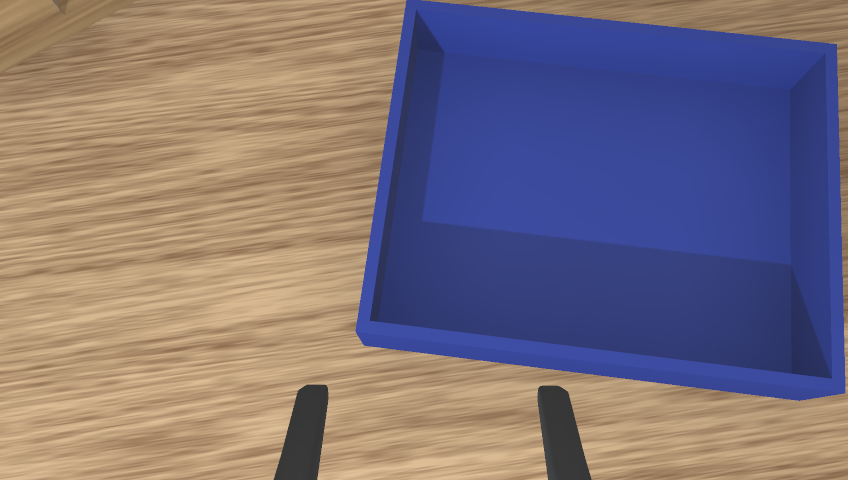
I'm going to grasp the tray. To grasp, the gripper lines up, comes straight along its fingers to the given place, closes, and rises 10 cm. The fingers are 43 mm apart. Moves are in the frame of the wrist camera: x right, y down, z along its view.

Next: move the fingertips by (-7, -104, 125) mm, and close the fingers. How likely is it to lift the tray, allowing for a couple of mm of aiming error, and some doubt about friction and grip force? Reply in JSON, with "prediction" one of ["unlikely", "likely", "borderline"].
{"prediction": "likely"}

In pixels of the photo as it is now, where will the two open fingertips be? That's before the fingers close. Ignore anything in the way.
(352, 44) and (468, 44)

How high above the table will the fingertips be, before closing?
19 mm
